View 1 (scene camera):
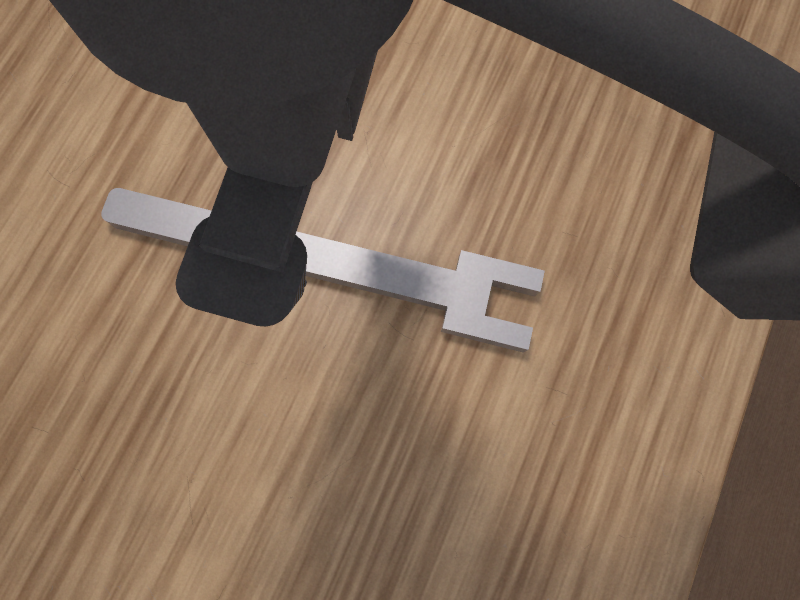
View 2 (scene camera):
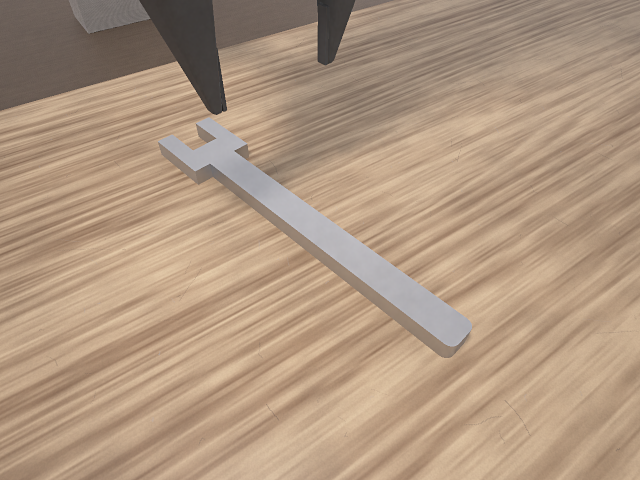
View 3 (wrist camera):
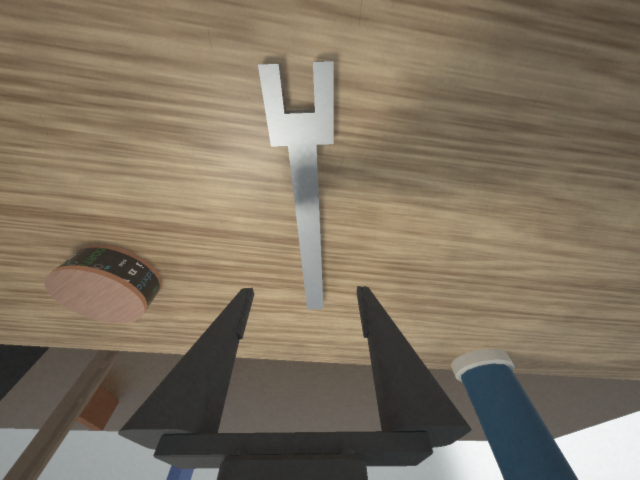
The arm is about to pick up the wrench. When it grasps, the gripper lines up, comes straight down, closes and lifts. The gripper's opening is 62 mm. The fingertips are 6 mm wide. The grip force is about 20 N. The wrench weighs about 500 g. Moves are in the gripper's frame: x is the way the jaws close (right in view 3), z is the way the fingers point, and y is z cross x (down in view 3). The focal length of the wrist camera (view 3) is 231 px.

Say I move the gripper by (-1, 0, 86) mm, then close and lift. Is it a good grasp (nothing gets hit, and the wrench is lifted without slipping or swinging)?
Yes.

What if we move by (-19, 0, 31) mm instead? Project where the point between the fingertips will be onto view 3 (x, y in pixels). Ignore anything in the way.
(280, 256)

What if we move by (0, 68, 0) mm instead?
(309, 346)

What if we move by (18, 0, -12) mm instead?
(337, 306)

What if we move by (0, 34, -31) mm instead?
(305, 369)

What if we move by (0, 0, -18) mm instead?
(303, 315)

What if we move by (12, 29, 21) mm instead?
(324, 292)

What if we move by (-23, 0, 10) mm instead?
(270, 277)

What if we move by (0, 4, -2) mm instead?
(305, 296)
